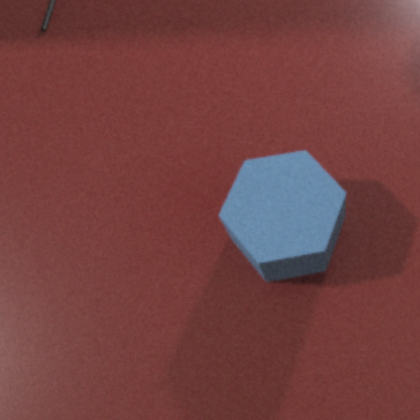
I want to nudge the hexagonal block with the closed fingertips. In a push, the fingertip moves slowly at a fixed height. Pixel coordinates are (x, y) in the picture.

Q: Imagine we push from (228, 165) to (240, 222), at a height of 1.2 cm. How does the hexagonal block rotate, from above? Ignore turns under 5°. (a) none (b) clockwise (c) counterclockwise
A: c
